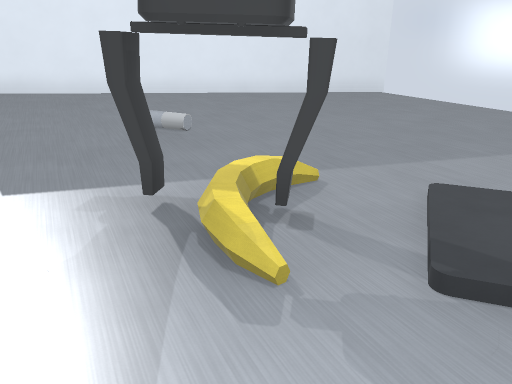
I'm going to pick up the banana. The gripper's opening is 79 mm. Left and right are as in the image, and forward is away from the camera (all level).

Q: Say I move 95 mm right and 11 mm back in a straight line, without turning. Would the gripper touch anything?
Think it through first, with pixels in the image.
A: Path of the gripper's tip: (217, 194) to (364, 205)
Height above the table: 9 mm to 9 mm
After 33 mm, a finger hits the banana at (207, 188).
Answer: Yes.
